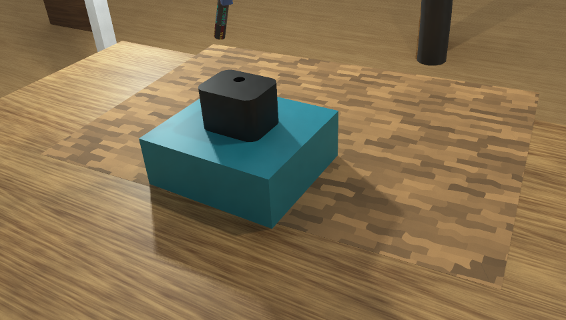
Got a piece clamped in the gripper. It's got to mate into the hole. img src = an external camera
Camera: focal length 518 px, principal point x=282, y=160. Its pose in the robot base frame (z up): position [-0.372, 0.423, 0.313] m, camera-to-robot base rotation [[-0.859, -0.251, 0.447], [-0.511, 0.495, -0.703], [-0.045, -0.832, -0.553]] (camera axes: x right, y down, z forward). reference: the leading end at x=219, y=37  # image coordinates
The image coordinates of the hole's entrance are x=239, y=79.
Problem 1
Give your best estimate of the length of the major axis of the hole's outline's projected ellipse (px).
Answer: 12
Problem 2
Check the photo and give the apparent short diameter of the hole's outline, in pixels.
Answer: 5
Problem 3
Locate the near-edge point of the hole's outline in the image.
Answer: x=239, y=81
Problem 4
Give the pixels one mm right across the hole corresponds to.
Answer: 1.0
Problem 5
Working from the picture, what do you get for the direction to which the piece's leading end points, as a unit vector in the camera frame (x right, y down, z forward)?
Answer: [-0.18, 0.73, 0.66]
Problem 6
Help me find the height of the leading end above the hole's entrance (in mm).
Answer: 44.7
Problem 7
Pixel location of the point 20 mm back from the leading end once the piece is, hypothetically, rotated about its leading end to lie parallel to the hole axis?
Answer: x=216, y=15
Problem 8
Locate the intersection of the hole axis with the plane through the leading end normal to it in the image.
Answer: x=234, y=35
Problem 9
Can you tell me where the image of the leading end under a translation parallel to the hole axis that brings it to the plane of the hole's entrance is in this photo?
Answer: x=224, y=81
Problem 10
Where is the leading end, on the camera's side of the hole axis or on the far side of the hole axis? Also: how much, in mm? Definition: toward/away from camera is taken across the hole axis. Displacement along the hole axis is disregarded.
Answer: Unclear from this view: somewhere between 9.0 mm to the camera's side and 2.0 mm to the far side. A closer look or another angle would help.
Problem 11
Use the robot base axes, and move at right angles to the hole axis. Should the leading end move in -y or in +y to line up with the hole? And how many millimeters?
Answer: 9.2 mm -y
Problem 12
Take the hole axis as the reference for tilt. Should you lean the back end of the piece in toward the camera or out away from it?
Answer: away
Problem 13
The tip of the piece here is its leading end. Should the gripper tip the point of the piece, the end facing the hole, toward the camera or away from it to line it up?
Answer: Toward the camera
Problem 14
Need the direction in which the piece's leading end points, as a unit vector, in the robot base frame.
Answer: [0.27, -0.01, -0.96]
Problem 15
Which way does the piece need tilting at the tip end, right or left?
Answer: Right
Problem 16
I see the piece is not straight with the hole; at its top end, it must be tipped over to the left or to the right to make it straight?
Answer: It must be tipped to the left.
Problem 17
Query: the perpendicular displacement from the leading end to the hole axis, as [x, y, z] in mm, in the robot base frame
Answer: [-11.1, -9.2, 0.0]
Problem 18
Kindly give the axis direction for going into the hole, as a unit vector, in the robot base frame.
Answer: [0.00, 0.00, -1.00]
